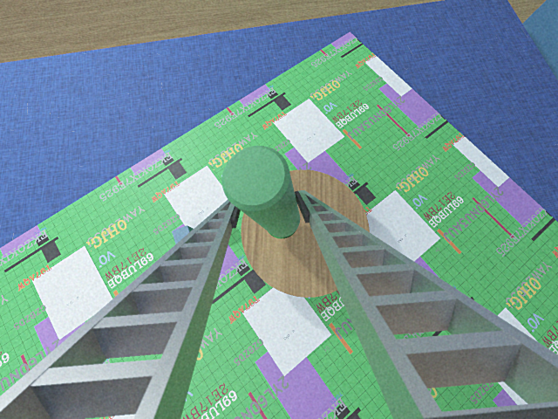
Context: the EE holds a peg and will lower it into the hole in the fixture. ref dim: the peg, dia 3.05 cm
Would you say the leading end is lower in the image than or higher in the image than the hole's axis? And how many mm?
lower, 1.2 mm
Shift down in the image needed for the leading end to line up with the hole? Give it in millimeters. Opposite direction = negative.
-1.2
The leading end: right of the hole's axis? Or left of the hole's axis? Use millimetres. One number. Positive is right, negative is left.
-0.1
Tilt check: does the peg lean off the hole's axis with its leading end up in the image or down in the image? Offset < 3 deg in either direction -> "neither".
neither
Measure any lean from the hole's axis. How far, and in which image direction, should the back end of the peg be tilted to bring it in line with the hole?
9° to the right
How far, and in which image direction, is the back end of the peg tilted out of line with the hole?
9° to the left
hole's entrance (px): (281, 222)
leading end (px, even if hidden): (282, 219)
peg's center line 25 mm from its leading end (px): (277, 212)
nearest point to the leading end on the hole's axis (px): (282, 217)
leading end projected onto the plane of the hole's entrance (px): (281, 223)
